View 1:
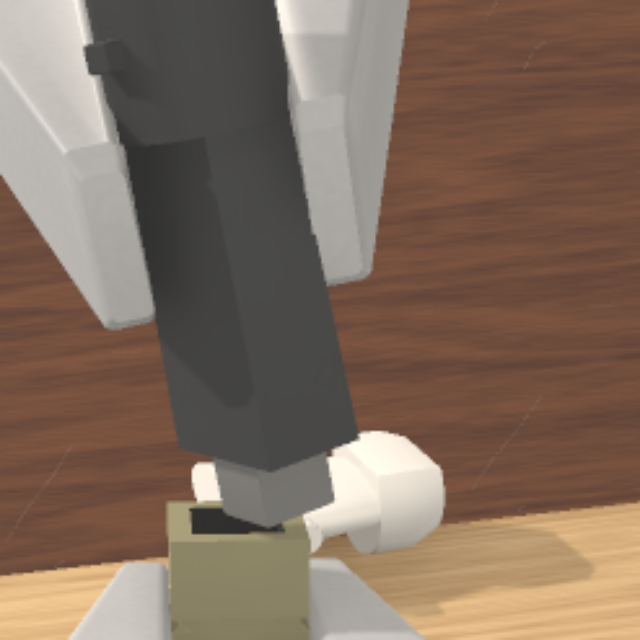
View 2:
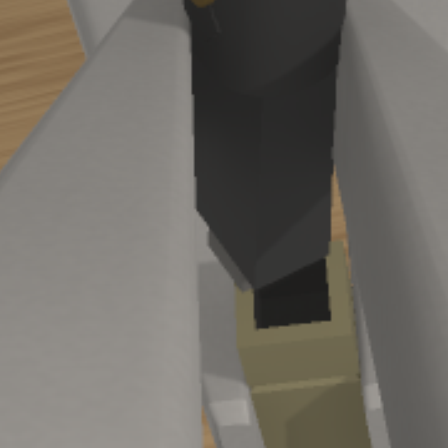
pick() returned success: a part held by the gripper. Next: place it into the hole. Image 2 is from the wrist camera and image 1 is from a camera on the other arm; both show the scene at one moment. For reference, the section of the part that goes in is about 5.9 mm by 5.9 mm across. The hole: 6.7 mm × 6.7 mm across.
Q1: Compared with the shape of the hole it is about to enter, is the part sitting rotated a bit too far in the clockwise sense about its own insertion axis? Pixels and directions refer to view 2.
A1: No
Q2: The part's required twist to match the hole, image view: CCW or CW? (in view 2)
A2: CW
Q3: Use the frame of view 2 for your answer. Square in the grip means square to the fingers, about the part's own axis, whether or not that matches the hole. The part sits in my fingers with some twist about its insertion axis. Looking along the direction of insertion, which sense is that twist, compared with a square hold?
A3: Counterclockwise
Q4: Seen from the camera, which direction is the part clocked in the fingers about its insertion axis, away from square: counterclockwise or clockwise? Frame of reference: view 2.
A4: counterclockwise
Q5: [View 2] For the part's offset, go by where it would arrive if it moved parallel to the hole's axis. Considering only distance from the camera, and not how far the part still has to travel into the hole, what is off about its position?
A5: It is too far from the camera
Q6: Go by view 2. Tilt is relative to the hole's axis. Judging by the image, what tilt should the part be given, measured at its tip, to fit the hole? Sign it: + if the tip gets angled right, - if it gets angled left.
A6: 10°
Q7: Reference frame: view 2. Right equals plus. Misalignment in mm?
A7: -2.5 mm
